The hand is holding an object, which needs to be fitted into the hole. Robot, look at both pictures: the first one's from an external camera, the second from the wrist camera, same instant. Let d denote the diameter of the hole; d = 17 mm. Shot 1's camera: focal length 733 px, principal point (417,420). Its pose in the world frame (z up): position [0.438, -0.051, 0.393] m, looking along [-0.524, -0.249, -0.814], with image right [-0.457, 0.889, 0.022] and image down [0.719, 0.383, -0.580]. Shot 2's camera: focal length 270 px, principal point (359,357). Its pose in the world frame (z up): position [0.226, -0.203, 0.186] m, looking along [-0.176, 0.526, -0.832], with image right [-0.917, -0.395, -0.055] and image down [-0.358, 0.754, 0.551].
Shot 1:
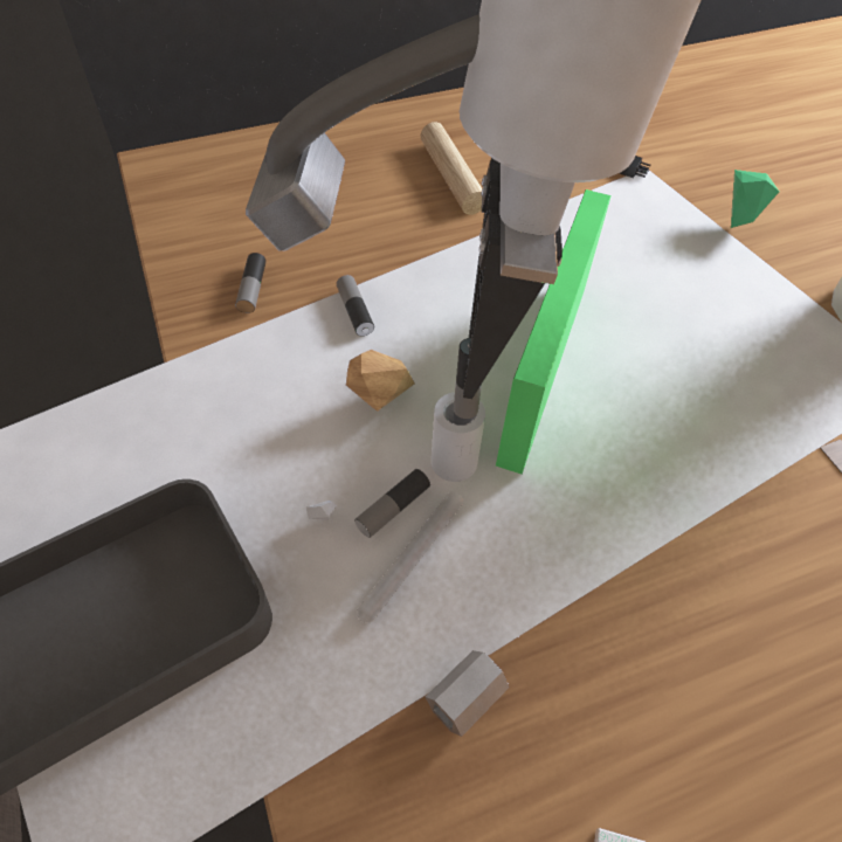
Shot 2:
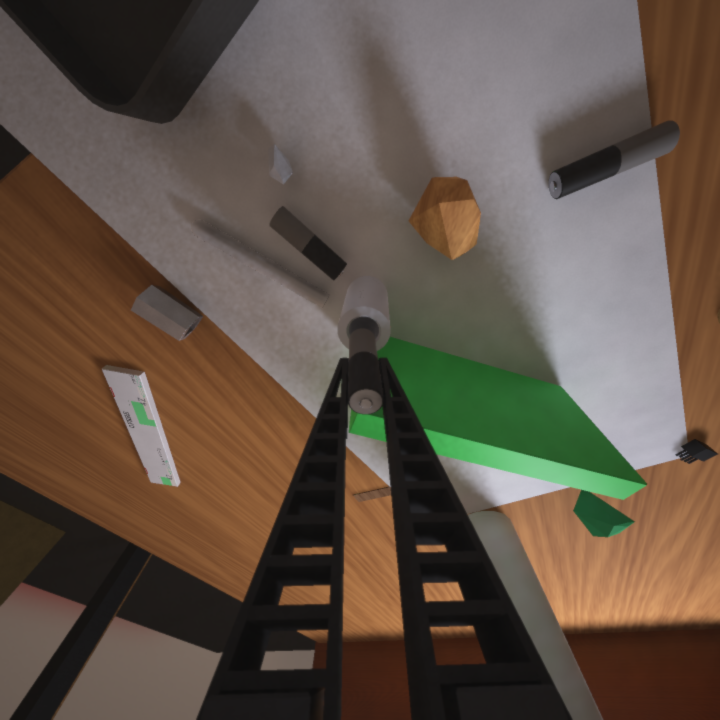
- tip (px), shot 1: (465,409)
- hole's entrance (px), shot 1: (459,412)
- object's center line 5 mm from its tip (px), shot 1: (466,403)
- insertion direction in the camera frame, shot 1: [-0.02, 0.58, 0.81]
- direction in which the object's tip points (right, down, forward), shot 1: [-0.02, 0.64, 0.77]
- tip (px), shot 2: (362,339)
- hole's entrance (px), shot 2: (363,331)
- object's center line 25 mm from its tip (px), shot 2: (363,365)
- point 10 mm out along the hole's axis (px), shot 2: (362,340)
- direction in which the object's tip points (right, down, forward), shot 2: [-0.02, -0.55, 0.84]
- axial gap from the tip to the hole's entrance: 3.6 mm
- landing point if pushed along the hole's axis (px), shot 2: (362,336)
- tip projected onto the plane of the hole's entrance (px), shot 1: (465,413)

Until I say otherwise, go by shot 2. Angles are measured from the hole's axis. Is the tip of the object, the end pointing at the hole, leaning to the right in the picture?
No

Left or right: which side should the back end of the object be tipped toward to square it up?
Left

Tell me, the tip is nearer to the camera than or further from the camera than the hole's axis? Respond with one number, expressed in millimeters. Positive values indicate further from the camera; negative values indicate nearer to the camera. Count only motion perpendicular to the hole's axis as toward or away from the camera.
3.2

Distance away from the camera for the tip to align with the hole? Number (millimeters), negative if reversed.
-3.2
